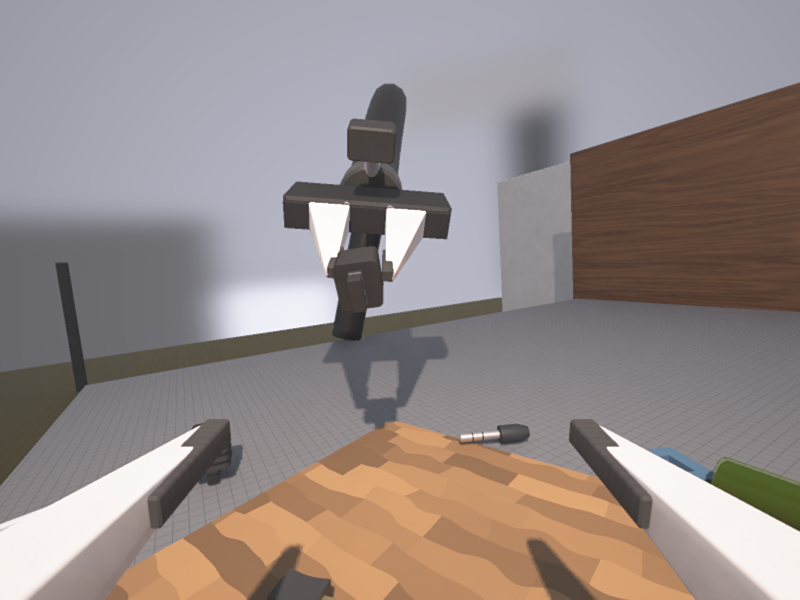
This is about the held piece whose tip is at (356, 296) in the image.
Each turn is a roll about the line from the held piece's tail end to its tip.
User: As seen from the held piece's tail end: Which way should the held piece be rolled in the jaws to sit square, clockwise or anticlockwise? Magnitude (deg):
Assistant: anticlockwise, 12°
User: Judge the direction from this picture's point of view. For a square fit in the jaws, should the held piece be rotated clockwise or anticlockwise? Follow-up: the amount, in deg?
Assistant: clockwise, 12°
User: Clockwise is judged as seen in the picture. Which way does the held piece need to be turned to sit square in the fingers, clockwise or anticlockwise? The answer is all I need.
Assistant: clockwise
